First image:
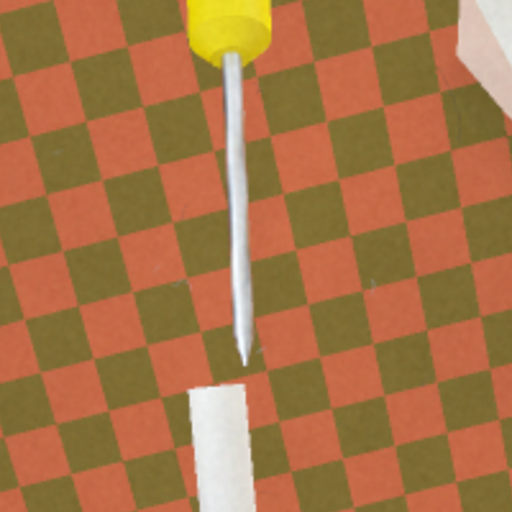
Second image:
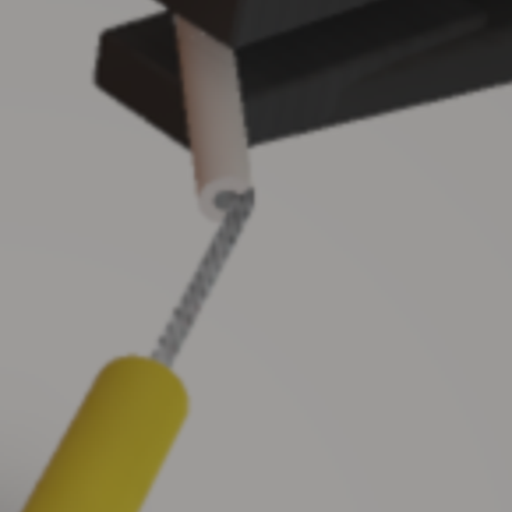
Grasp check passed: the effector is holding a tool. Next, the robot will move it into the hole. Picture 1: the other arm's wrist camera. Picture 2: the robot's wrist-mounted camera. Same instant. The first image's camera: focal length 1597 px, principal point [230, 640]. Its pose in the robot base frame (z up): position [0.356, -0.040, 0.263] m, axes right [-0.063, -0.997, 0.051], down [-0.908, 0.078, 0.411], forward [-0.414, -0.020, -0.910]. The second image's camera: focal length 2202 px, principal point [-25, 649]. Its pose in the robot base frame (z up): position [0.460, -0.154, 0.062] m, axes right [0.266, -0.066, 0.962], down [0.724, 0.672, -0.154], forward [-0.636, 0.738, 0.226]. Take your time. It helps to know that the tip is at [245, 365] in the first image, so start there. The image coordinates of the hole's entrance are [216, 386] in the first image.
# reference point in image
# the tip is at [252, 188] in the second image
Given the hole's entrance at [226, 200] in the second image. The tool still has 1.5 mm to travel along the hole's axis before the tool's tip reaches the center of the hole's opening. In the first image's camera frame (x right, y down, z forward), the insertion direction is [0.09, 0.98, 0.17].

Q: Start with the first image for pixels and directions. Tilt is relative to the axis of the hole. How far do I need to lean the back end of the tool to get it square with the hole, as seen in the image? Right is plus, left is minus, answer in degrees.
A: -2.6°
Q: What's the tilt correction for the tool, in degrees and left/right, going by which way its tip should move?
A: 2.6° right
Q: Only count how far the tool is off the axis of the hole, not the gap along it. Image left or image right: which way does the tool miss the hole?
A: Image right
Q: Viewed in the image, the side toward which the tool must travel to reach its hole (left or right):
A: Left
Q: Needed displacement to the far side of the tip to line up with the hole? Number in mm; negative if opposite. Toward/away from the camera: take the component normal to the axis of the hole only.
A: 2
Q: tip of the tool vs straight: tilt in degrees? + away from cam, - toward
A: -21.6°
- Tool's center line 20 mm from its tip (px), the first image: [235, 148]
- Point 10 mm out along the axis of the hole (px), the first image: [205, 267]
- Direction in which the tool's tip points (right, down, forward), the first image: [0.04, 0.98, -0.21]
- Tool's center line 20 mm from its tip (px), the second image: [183, 318]
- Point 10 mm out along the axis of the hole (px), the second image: [236, 275]
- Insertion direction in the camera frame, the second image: [-0.01, -0.75, 0.66]
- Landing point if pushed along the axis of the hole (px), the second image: [250, 176]
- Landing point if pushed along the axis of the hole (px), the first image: [246, 383]
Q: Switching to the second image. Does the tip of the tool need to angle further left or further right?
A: Further left
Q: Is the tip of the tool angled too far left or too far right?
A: Too far right
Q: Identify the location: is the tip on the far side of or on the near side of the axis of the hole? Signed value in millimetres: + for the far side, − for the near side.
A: -2
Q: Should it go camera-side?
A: No.
